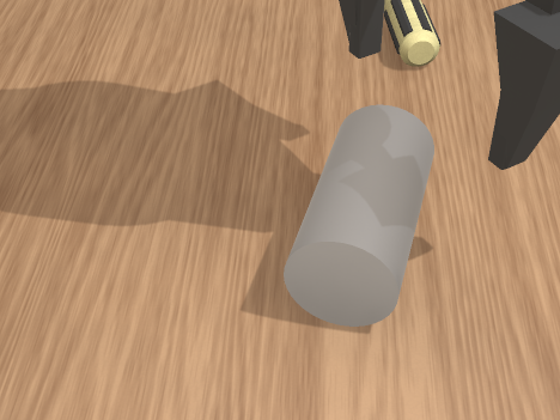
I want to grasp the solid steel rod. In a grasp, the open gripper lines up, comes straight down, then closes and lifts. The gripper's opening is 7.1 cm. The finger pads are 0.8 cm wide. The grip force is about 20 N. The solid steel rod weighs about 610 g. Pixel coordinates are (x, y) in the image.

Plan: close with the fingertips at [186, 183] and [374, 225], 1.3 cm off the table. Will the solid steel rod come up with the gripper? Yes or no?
No
